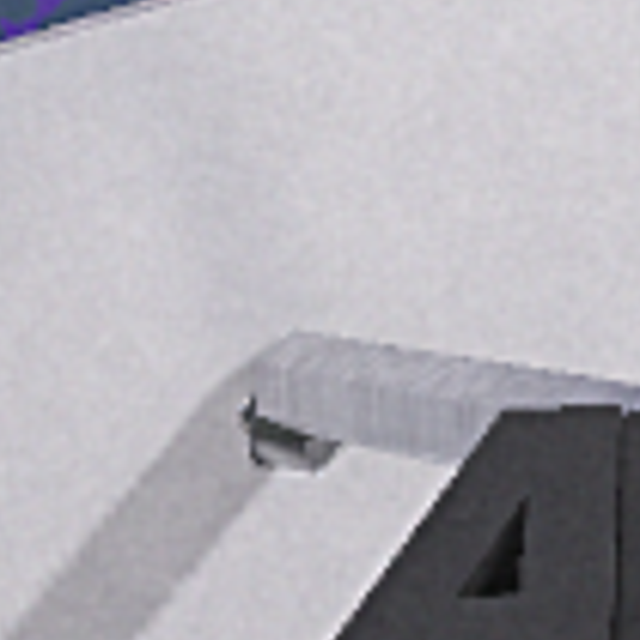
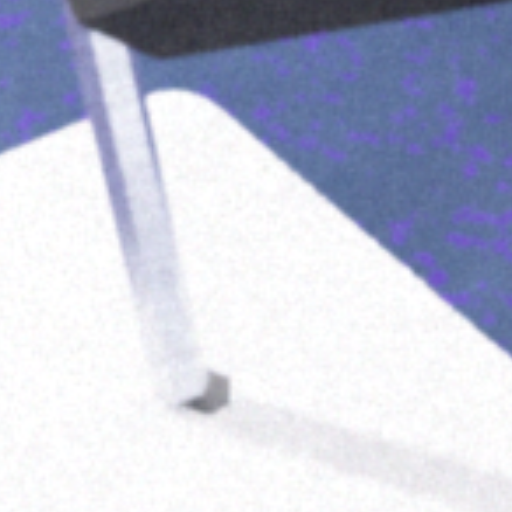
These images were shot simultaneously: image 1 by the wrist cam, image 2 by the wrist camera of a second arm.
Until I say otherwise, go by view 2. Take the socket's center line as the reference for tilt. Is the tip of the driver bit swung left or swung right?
It's swung right.
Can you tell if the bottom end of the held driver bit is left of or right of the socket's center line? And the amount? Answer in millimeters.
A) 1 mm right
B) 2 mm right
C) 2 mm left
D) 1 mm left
C
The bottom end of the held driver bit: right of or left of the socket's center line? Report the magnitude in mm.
2 mm left
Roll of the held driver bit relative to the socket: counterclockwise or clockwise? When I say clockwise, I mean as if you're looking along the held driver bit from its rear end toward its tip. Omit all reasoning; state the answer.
Clockwise
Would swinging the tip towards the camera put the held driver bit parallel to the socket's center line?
No
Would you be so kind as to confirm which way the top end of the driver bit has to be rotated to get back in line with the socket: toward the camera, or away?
Toward
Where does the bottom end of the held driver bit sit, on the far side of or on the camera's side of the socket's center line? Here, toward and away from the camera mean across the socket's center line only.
Camera's side
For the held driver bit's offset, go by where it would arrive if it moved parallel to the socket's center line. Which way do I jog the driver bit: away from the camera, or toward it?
away
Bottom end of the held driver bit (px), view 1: (295, 380)
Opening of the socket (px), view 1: (299, 421)
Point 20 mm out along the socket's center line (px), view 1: (351, 534)
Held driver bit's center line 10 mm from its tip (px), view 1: (390, 399)
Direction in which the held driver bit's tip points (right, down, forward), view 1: [-0.60, 0.07, 0.80]
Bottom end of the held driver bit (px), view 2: (182, 390)
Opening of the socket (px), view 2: (205, 389)
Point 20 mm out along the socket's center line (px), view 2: (208, 213)
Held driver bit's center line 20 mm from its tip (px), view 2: (133, 179)
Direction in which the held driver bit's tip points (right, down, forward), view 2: [0.21, 0.91, 0.35]
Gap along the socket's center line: 1 mm
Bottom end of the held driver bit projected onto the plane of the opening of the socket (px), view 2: (181, 397)
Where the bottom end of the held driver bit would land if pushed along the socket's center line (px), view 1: (293, 376)
